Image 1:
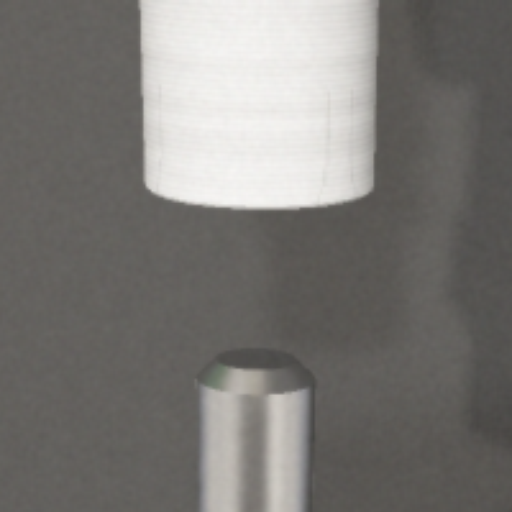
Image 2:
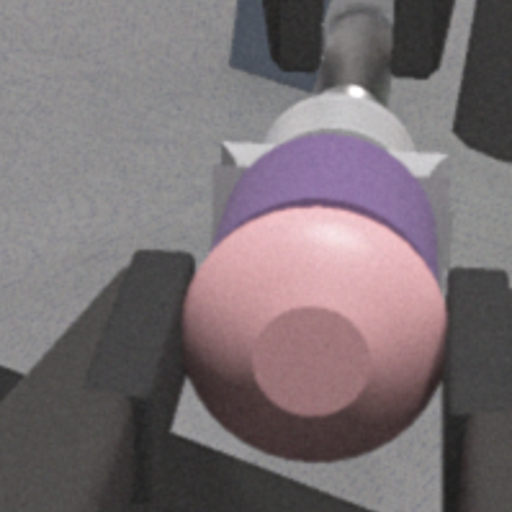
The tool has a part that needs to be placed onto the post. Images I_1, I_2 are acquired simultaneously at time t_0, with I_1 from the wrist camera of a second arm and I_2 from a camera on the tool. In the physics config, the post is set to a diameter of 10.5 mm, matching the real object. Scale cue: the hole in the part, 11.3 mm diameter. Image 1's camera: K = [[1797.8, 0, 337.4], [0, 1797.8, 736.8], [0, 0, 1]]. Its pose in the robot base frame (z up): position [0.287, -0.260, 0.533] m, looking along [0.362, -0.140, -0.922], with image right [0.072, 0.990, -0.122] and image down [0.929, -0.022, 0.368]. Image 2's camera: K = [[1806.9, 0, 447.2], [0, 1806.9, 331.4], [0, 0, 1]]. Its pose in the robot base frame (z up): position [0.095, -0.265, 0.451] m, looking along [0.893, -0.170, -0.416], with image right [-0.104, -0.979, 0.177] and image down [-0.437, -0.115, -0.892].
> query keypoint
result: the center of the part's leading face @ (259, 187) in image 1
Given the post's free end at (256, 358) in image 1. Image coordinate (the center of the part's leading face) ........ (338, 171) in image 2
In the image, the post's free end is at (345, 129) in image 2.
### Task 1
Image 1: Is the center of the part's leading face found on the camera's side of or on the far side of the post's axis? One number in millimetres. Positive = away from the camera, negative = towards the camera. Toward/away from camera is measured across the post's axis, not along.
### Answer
2
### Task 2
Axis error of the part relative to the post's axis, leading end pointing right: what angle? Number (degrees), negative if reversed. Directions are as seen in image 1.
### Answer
1
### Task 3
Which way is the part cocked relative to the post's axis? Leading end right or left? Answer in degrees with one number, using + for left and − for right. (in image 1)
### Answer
-1
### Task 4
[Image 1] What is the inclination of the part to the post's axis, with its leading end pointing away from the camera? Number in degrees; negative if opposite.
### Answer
0
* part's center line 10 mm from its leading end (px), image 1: (259, 62)
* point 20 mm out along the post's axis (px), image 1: (258, 120)
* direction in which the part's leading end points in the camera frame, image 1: [-0.02, 0.89, 0.45]
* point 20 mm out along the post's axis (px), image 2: (337, 169)
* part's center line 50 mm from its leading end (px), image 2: (318, 310)
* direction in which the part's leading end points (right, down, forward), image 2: [-0.02, -0.34, 0.94]
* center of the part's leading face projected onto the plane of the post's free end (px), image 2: (344, 143)
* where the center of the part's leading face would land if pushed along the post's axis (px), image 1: (258, 353)
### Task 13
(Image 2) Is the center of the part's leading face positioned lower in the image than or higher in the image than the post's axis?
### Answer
lower
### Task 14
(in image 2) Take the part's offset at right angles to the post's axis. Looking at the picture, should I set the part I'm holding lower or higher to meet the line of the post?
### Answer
higher
